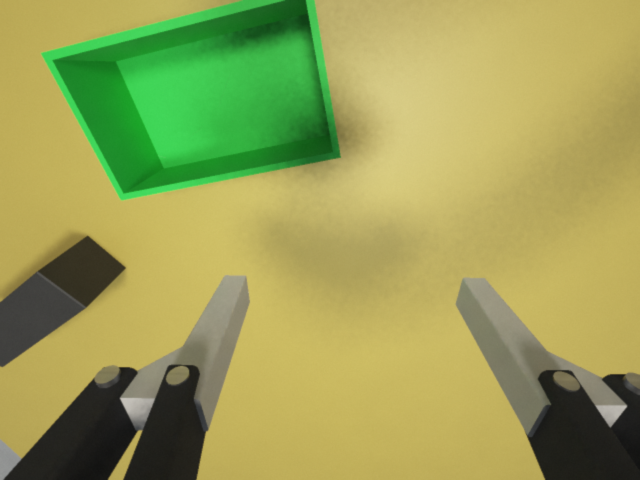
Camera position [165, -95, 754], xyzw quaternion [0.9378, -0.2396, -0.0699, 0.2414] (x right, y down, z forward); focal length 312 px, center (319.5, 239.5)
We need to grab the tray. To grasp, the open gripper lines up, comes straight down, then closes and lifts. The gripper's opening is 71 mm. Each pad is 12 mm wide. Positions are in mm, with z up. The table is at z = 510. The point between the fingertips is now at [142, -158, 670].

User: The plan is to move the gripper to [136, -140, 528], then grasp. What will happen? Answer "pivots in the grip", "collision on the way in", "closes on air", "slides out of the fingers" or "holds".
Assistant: collision on the way in

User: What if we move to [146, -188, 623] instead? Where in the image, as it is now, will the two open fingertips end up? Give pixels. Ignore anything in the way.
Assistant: [309, 270] and [450, 271]

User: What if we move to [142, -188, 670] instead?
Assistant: [294, 345] and [482, 348]

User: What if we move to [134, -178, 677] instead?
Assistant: [259, 350] and [462, 353]

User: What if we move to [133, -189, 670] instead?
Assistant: [275, 354] and [459, 356]
